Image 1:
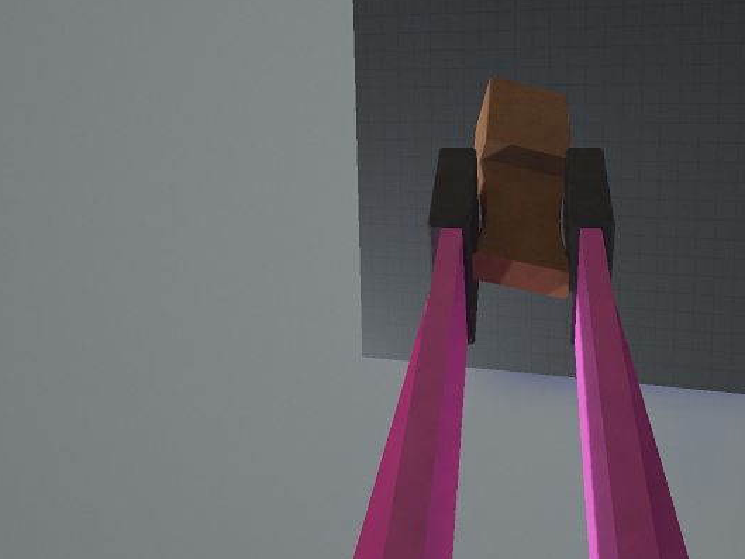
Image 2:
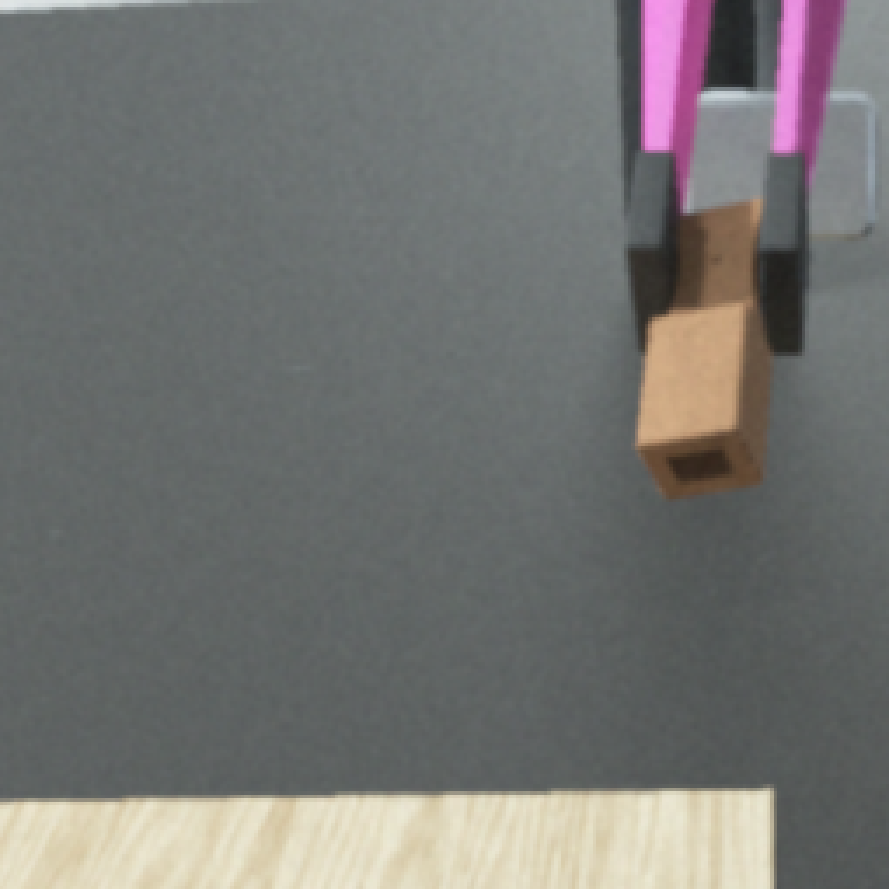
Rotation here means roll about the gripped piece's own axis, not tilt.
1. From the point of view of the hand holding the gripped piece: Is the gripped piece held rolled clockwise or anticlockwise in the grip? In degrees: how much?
16 degrees clockwise

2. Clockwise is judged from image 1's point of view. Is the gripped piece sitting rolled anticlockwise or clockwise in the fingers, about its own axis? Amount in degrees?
16 degrees clockwise

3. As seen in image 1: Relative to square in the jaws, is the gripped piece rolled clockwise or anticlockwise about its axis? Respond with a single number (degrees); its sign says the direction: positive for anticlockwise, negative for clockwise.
-16

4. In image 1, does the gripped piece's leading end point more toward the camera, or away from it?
Away

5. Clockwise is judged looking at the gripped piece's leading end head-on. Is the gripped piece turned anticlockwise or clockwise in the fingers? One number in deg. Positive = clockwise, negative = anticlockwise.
-16
